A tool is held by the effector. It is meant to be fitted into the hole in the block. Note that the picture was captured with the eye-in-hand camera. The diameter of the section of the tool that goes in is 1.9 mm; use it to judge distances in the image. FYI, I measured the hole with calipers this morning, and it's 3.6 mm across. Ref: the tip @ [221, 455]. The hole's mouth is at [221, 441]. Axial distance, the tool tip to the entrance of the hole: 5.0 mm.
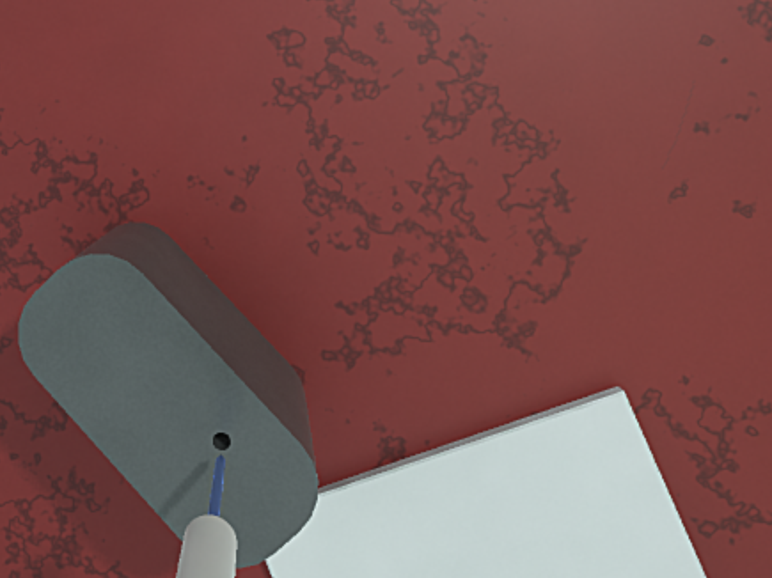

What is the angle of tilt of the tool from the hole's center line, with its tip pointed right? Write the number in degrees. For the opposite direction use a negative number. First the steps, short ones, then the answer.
Tip at [221, 455]
30 mm back along its center line: [211, 534]
If it were straight, that would be at [211, 534]
The difference has a component of 0.6 px left
At about 6.6 px/mm, that's 0.6 / 6.6 = 0.1 mm
Its back end leans asin(0.1 / 30) = 0° that way
So: 0
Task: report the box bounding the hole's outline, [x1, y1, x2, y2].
[212, 432, 230, 450]
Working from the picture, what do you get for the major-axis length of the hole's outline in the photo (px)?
19
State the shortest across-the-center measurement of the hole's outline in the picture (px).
18
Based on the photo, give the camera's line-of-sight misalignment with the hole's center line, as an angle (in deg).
22
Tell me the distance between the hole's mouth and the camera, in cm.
17.5 cm
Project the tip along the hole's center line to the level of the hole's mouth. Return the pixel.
[222, 444]
